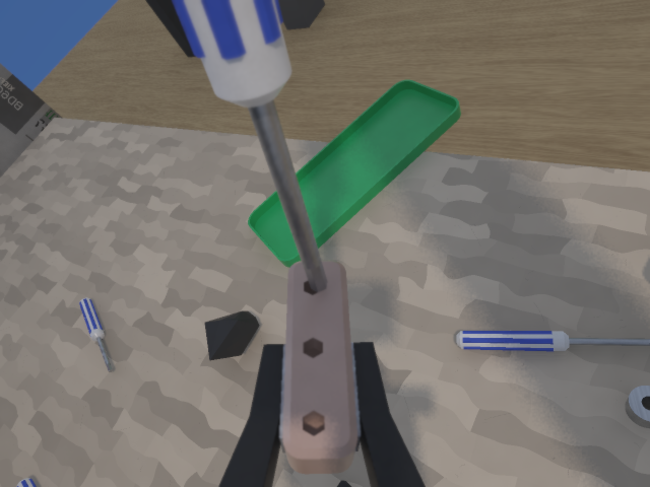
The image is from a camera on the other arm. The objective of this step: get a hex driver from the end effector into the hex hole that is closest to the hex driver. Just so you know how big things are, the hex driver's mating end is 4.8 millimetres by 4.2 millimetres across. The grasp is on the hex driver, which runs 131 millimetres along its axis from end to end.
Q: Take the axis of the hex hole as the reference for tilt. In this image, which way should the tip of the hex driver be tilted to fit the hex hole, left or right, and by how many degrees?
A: Left, 10 degrees

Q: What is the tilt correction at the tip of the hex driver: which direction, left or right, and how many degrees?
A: Left, 10°

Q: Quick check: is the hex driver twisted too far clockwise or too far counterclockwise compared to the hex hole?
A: clockwise

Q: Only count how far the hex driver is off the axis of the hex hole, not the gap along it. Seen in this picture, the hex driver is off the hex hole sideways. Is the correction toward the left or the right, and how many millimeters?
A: Toward the left, 1.9 mm

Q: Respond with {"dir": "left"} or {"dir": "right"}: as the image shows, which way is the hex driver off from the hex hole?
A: {"dir": "right"}

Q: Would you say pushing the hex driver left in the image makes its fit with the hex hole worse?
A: No

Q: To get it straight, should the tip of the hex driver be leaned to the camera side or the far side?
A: Lean it 4° to the far side.

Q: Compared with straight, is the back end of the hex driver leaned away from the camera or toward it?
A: Away from the camera

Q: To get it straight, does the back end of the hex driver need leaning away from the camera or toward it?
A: Toward the camera
